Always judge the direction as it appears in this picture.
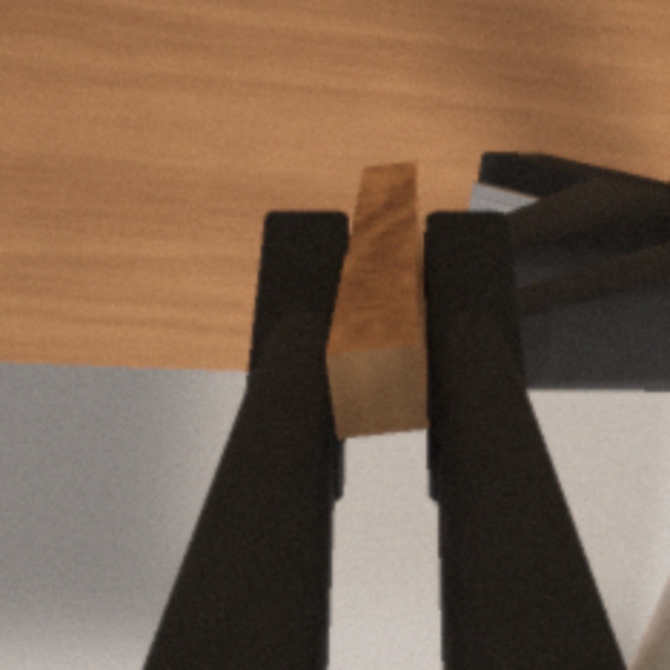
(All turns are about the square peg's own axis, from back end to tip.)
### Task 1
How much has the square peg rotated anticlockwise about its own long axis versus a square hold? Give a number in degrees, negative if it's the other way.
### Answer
7
